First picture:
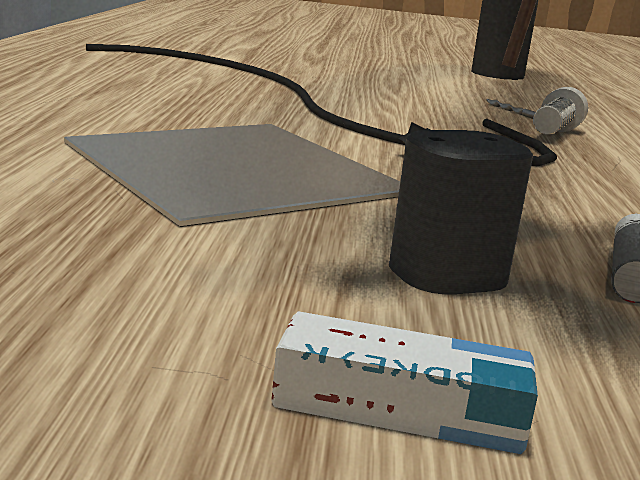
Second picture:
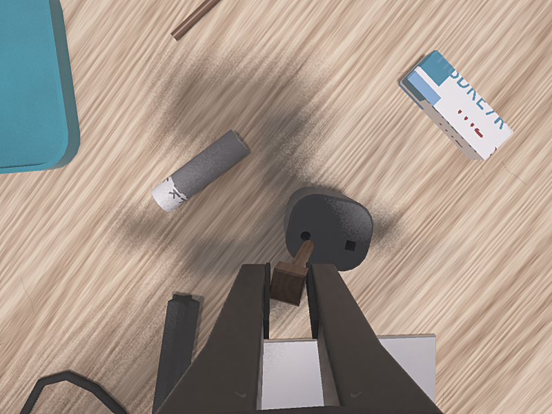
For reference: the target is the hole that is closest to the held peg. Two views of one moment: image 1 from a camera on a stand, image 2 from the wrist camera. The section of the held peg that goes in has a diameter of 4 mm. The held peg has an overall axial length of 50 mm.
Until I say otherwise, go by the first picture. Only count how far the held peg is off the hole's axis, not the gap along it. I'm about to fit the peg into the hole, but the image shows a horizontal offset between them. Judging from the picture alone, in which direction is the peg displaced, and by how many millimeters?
Right, 1.2 mm.
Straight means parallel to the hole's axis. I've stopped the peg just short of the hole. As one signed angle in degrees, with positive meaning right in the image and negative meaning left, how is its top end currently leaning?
8°
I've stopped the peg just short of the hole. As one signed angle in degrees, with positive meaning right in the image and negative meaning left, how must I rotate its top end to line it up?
-8°
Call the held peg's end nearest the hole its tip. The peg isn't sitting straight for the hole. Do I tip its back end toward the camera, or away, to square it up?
Toward
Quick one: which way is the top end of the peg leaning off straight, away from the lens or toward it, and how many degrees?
Away from the lens, 7°
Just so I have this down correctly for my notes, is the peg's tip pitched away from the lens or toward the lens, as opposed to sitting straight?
Toward
